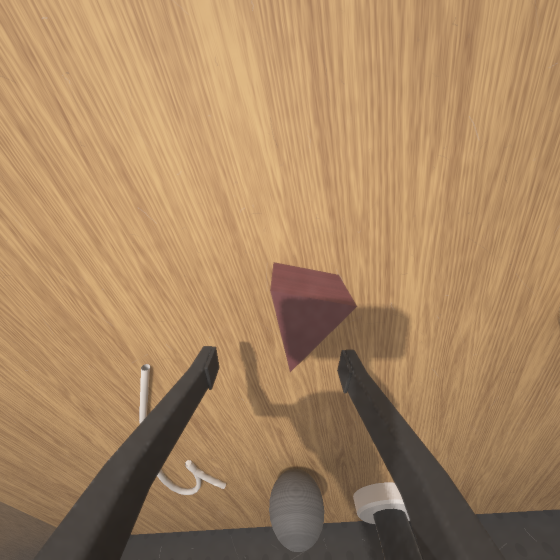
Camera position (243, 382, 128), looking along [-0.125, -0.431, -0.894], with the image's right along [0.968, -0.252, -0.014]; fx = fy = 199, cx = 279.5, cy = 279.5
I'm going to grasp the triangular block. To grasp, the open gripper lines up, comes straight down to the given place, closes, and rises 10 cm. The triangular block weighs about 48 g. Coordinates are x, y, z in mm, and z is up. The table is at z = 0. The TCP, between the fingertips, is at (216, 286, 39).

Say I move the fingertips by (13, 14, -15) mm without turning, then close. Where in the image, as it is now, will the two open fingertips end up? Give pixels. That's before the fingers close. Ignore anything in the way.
(235, 320) and (351, 323)

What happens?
It's held firmly, and lifts cleanly.

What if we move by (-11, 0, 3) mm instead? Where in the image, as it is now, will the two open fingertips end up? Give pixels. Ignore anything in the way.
(199, 363) and (321, 366)

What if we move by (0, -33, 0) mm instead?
(236, 390) and (345, 393)

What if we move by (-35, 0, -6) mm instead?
(172, 358) and (284, 361)

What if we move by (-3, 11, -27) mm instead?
(218, 317) and (323, 319)

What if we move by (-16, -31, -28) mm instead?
(224, 360) and (315, 362)
